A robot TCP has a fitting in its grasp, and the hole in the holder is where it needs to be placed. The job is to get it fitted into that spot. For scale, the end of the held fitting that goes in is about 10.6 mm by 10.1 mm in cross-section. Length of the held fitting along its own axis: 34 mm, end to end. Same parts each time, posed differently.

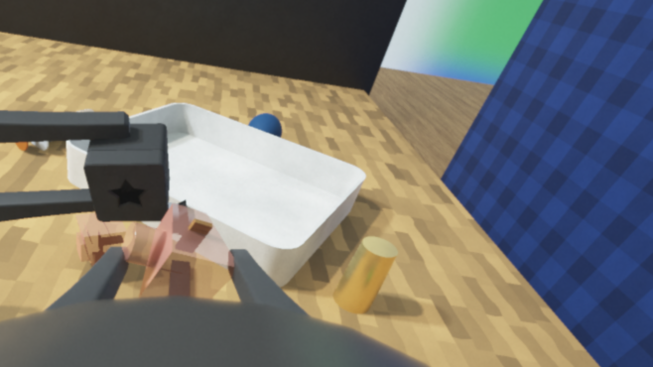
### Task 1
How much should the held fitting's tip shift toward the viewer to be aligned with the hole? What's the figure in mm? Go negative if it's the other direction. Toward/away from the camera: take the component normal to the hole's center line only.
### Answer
2.3
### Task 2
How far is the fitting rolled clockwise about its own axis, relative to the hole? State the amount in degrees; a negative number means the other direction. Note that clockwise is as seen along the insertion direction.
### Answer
28
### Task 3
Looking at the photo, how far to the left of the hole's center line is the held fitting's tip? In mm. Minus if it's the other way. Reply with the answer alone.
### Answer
-19.1
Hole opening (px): [128, 195]
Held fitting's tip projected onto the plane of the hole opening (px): [179, 204]
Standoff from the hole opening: 2.2 mm

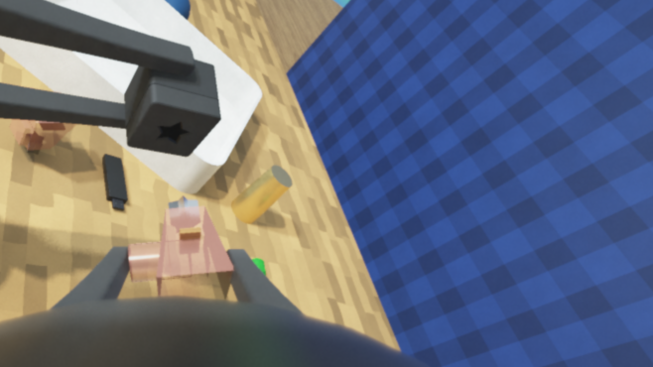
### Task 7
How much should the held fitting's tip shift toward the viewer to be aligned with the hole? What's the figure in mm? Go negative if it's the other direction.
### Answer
1.5
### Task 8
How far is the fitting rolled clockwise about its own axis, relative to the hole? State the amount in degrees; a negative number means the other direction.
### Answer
-24
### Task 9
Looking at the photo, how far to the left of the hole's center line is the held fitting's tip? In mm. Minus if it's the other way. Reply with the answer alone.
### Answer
-1.2
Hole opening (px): [172, 133]
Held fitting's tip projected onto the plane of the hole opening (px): [176, 135]
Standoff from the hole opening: 28.6 mm

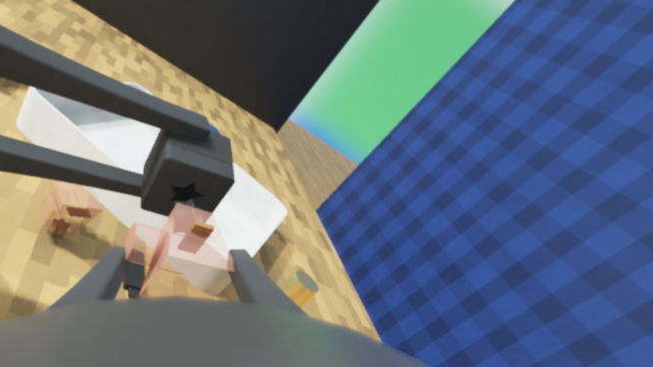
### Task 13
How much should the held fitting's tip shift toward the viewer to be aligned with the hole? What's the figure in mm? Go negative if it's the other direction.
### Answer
0.1
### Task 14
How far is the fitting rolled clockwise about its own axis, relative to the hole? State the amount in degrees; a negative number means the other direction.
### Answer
0
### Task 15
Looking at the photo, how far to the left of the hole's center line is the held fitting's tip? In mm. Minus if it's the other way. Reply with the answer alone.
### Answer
-0.1
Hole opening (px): [186, 195]
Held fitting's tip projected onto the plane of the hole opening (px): [186, 195]
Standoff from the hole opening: 6.1 mm

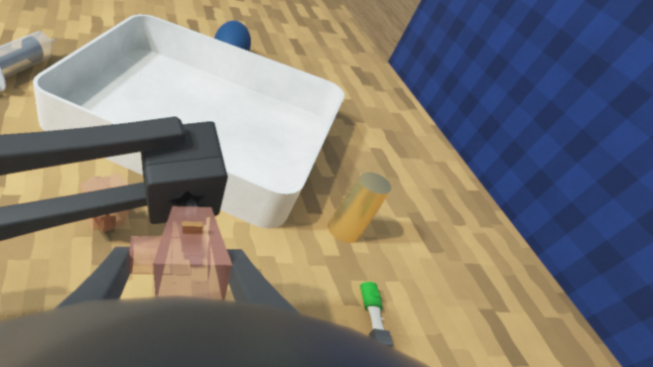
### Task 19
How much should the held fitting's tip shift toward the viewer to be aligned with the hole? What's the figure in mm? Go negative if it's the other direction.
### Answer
1.8
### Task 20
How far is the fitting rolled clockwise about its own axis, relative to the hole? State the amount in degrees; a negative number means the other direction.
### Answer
0
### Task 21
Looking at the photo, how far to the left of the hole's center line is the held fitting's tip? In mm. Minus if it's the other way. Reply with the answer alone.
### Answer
-1.3
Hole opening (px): [186, 202]
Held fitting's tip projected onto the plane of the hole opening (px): [190, 203]
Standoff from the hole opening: 1.3 mm

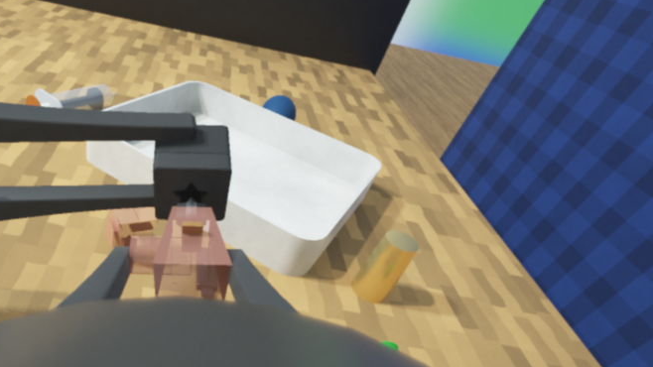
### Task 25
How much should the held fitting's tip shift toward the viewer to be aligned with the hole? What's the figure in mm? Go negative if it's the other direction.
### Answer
0.0
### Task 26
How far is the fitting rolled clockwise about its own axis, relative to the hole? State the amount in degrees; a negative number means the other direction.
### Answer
0
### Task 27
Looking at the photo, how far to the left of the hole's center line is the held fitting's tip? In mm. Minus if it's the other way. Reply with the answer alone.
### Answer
0.0
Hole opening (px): [191, 196]
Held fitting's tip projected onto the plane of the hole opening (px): [191, 196]
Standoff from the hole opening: 5.0 mm
